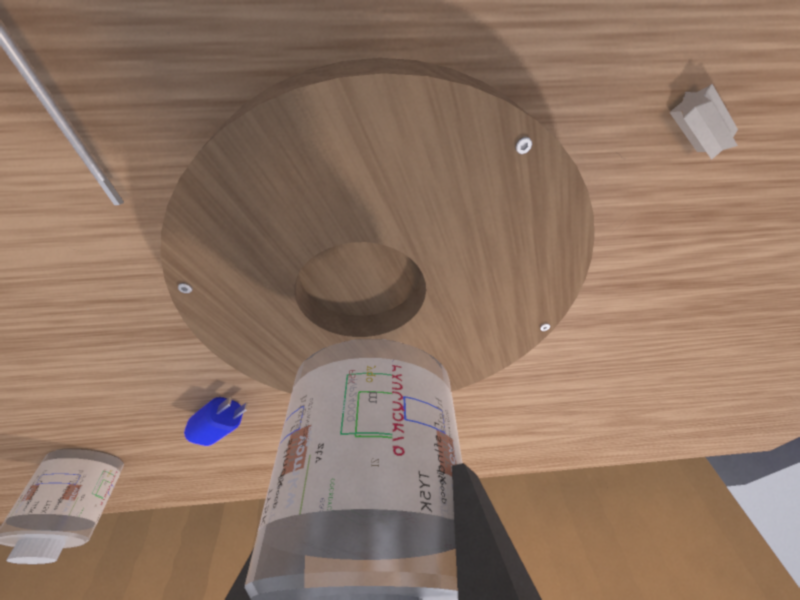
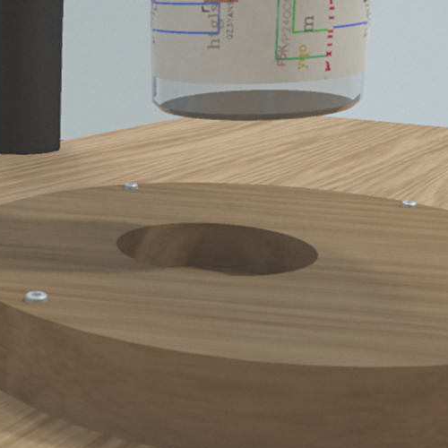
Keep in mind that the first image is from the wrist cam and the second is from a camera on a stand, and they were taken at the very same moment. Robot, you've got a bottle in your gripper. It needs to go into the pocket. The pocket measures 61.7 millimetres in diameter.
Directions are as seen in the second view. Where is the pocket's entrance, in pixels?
(215, 246)

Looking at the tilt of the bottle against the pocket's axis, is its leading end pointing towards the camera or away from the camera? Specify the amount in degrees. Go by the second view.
3 deg away

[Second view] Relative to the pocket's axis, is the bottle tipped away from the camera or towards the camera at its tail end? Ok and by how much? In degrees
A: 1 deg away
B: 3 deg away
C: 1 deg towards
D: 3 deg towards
D

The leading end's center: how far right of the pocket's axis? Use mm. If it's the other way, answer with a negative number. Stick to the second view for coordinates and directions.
+7.8

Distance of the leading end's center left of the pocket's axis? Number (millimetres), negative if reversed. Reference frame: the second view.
-7.8

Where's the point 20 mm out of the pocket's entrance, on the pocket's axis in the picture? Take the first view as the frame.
(362, 328)

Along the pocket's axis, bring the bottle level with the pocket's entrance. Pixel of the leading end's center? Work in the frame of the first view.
(369, 306)

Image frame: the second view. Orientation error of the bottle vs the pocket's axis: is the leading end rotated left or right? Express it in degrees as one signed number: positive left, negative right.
-3

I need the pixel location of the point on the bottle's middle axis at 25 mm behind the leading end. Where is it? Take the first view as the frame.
(370, 447)

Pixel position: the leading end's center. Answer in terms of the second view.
(255, 103)

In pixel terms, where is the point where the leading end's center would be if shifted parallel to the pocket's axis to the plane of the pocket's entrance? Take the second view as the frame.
(241, 248)

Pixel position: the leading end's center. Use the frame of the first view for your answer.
(373, 384)

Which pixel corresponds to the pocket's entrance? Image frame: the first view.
(361, 296)

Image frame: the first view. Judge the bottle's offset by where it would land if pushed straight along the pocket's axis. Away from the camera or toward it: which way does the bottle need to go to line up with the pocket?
toward

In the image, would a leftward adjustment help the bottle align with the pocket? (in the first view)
Yes

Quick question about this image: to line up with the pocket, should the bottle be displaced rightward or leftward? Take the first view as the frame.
It should be displaced leftward.
